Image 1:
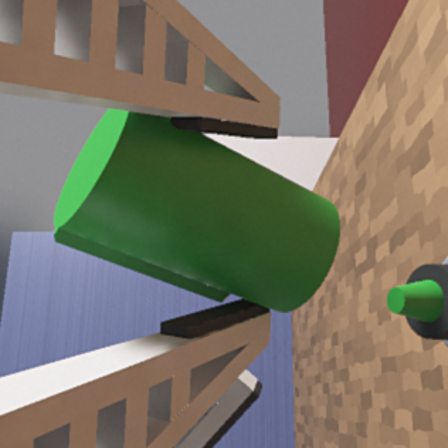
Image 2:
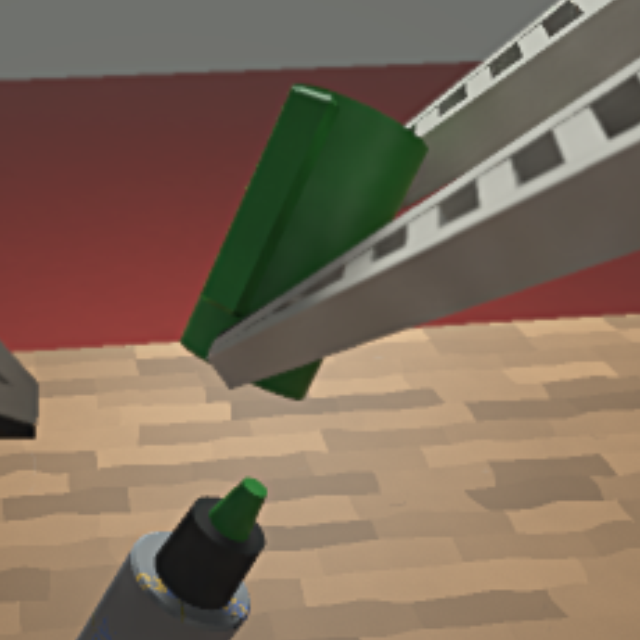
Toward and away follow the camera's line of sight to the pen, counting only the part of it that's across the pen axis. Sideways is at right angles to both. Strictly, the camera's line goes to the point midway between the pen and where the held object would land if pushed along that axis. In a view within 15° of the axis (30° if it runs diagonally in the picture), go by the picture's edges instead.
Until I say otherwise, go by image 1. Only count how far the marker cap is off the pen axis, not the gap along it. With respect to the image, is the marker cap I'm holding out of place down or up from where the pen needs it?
up
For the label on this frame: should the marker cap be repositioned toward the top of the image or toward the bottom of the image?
Bottom
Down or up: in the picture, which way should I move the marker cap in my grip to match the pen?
down
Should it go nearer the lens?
Yes
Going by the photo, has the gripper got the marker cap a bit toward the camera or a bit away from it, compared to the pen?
A bit away from the camera, 8.6 mm.
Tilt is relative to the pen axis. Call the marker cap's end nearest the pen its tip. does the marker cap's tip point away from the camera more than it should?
no
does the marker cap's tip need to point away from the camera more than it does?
yes
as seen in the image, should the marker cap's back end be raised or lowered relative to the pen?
it should be lowered.
